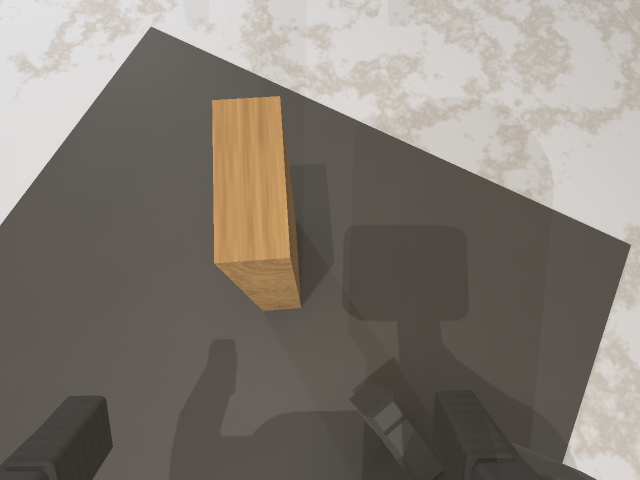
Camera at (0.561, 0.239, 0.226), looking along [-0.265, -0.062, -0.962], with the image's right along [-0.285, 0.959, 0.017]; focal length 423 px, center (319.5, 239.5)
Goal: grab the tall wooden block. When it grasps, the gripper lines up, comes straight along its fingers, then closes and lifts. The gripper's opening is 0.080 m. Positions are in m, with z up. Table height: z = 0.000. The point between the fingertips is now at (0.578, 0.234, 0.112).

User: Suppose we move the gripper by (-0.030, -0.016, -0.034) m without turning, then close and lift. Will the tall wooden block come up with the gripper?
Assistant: No

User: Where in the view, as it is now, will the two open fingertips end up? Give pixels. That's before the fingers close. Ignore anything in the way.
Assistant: (147, 304) and (379, 302)

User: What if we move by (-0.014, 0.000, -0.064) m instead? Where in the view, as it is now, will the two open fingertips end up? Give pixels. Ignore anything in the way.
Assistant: (198, 363) and (397, 360)

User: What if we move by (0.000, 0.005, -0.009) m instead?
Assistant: (144, 423) and (443, 418)

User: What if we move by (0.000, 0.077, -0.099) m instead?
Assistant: (363, 442) and (535, 439)

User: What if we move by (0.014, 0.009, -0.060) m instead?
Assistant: (189, 446) and (403, 442)

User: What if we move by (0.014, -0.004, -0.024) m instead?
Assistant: (115, 453) and (386, 448)

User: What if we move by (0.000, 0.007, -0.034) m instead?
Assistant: (178, 413) and (424, 409)

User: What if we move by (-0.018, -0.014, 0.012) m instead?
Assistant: (66, 329) and (406, 325)

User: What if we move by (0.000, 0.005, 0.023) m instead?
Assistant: (78, 446) and (487, 439)
